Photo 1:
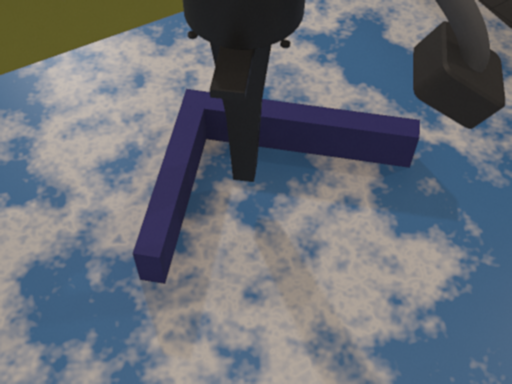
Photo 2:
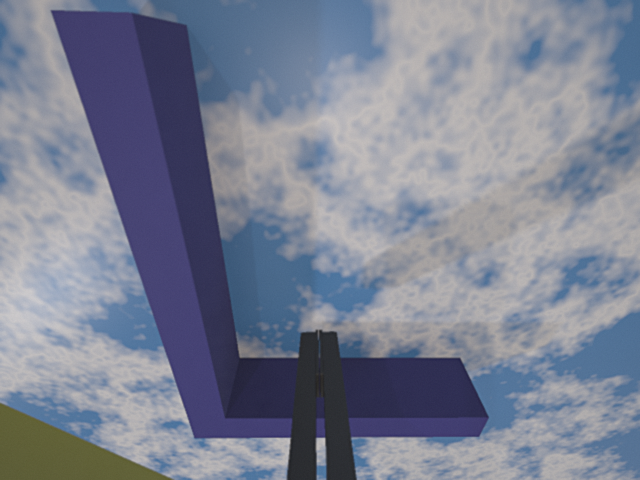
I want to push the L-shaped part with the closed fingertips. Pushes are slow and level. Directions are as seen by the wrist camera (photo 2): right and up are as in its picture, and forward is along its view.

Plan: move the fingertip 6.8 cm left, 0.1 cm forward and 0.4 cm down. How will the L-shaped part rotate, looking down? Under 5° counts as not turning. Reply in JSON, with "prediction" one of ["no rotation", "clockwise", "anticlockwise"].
{"prediction": "no rotation"}

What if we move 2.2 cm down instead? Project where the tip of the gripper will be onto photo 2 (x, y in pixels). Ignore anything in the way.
(319, 394)

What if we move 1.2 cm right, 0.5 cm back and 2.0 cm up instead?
(349, 293)

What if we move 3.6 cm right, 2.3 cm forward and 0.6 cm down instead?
(394, 339)

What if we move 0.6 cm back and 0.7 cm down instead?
(318, 364)
